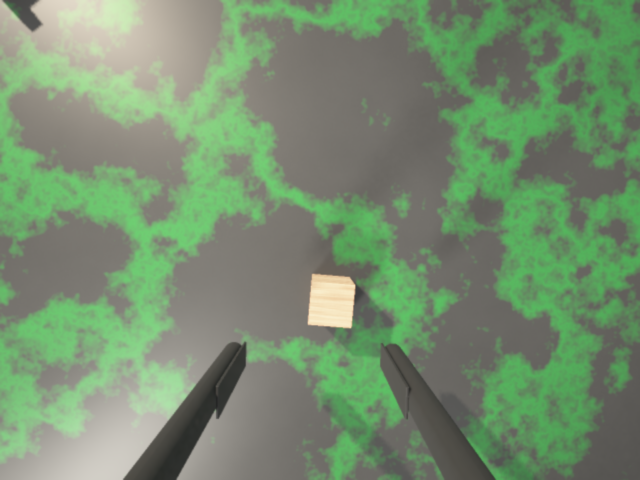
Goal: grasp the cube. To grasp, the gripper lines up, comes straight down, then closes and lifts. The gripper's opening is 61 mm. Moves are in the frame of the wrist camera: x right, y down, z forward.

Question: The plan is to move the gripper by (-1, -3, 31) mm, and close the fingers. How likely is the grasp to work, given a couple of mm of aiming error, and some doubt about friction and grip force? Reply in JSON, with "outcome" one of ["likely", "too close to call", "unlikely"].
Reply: {"outcome": "unlikely"}

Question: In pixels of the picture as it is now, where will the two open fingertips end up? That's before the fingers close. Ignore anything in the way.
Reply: (260, 323) and (365, 324)
